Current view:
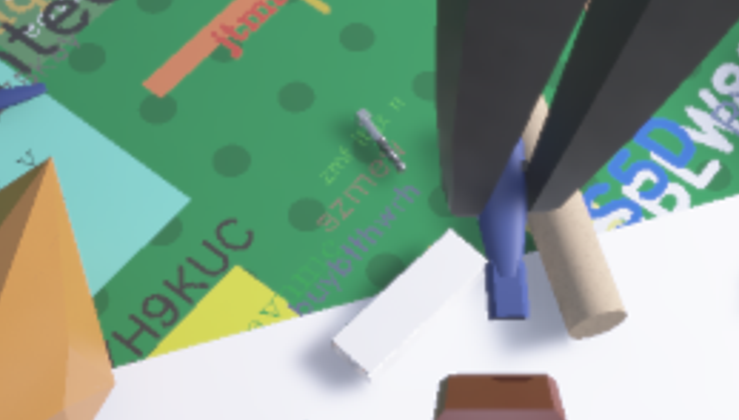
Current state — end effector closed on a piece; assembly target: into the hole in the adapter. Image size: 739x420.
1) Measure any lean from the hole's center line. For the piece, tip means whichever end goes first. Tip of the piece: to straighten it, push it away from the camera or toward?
Away
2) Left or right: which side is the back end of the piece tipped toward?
Left
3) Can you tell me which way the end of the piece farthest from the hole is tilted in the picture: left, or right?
Left
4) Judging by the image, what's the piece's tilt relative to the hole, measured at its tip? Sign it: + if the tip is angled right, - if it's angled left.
5°
